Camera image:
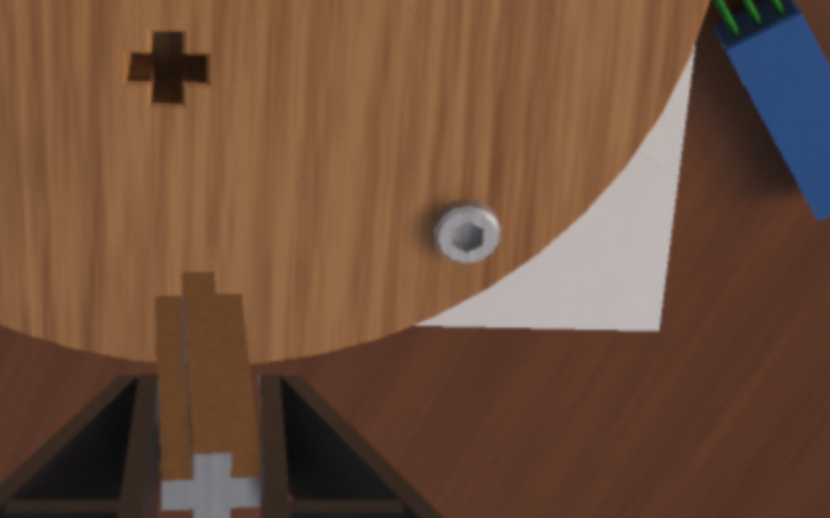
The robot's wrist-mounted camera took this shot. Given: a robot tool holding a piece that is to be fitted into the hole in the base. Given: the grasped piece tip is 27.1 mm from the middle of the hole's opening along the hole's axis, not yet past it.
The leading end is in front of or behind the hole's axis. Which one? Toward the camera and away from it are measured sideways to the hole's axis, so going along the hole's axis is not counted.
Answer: Behind
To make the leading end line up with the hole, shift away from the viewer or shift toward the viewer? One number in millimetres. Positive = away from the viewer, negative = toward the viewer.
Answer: -9.9
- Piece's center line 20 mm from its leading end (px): [209, 459]
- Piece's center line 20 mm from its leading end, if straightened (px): [190, 450]
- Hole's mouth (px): [166, 69]
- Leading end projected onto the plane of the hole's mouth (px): [206, 160]
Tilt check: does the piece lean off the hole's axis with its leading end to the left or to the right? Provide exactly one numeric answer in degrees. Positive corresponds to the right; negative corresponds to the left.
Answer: -4
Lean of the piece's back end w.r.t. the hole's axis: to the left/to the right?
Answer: Right
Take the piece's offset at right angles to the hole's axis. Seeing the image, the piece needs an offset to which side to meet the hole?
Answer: The left
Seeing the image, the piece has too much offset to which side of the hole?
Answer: The right
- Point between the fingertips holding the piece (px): [209, 426]
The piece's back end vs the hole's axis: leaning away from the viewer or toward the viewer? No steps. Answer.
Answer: Away
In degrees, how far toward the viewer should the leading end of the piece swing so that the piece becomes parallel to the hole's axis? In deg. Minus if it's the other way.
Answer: -2
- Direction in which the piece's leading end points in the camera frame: [-0.06, -0.42, 0.91]
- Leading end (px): [198, 308]
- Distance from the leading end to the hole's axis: 10.9 mm
